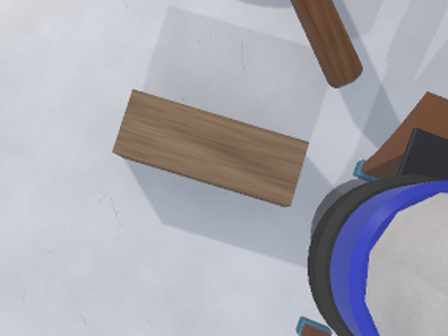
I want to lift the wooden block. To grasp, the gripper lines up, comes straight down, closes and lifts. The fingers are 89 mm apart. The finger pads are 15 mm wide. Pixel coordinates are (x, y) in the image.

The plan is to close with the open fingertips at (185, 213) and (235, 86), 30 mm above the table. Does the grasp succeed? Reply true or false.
true
